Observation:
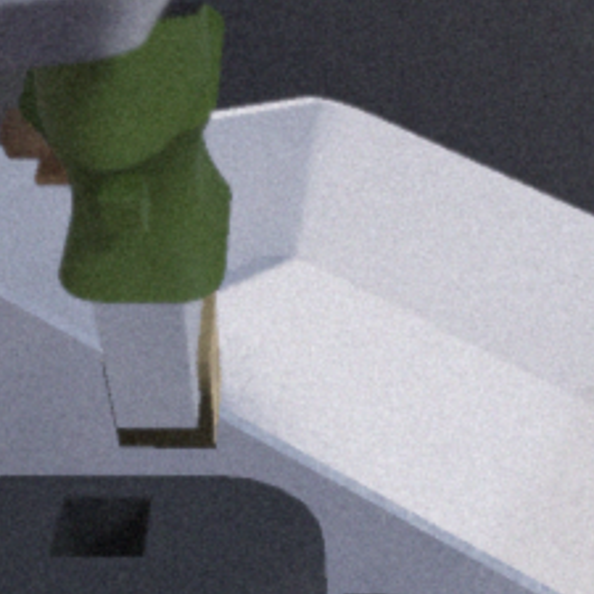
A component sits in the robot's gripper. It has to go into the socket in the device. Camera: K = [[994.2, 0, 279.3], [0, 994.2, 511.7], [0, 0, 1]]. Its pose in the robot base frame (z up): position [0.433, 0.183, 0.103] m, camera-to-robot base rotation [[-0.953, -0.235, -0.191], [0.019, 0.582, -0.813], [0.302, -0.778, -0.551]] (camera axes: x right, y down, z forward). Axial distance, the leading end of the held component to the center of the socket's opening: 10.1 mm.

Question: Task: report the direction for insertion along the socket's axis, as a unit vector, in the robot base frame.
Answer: [-0.30, -0.10, -0.95]
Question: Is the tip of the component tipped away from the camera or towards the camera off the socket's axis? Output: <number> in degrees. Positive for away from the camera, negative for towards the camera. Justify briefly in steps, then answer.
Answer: If it were straight, the component would be seen about 54° from end-on
It's seen about 41° from end-on
Its rear end leans 54 - 41 = 13° towards the camera, so its tip points away from the camera
Final answer: 13
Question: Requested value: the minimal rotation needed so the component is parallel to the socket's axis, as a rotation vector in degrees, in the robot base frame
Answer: [12, 0, -4]
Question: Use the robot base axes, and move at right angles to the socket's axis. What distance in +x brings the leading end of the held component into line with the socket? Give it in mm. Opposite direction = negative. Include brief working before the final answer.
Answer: Move right ≈ -5.9 mm, along [-0.93, -0.16, 0.32]
Move away from the camera ≈ 1.0 mm, along [0.19, -0.98, 0.05]
x: -5.9 × -0.93 + 1.0 × 0.19 = 5.7 mm
Final answer: 5.7
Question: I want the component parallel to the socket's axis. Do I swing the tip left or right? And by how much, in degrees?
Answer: 2° left
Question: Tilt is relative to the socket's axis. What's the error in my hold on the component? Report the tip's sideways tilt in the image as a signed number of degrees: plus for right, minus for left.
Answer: 2°
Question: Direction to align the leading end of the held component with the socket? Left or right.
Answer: Left
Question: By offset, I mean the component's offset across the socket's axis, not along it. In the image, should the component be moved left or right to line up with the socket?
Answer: Left
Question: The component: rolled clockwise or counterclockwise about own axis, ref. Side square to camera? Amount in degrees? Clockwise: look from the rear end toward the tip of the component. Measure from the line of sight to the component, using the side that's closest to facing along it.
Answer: 10° clockwise
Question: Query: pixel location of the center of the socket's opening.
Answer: [101, 525]
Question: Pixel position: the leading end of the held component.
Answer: [172, 413]
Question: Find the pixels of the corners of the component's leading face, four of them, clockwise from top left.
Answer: [130, 378], [221, 379], [216, 451], [119, 449]
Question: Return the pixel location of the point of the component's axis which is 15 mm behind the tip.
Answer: [148, 236]
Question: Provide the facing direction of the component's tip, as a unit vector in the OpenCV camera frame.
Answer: [0.00, 0.58, 0.81]
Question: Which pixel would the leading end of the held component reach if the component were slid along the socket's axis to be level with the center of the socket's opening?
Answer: [182, 523]
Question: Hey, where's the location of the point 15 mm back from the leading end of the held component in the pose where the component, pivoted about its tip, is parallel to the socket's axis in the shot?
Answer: [153, 203]
